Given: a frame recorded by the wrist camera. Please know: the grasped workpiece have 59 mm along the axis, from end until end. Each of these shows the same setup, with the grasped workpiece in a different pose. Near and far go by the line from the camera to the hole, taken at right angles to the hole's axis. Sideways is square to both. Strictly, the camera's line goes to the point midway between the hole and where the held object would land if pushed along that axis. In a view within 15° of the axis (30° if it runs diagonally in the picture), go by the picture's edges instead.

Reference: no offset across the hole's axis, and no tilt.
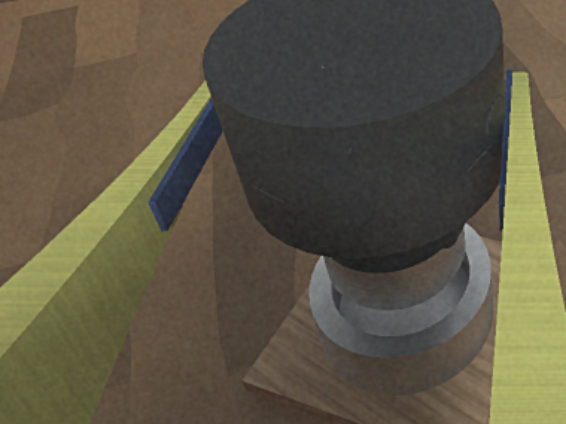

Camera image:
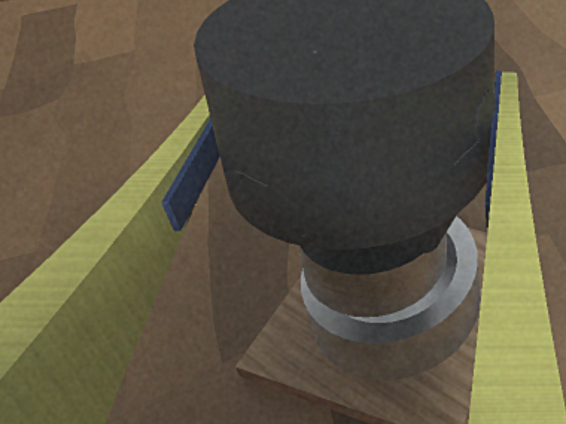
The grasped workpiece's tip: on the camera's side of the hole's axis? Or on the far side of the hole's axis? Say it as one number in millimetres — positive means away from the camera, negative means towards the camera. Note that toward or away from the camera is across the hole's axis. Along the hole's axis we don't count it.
-7.2

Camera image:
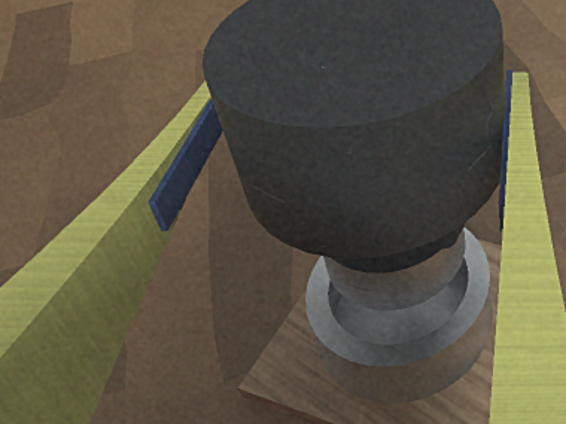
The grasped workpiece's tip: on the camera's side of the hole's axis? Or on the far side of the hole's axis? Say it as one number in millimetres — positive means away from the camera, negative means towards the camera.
+2.1

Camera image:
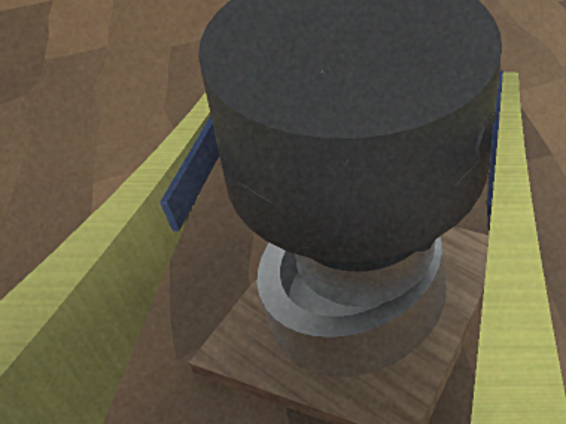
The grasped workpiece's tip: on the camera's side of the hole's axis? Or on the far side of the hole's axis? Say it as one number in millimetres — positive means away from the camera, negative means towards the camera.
-2.0
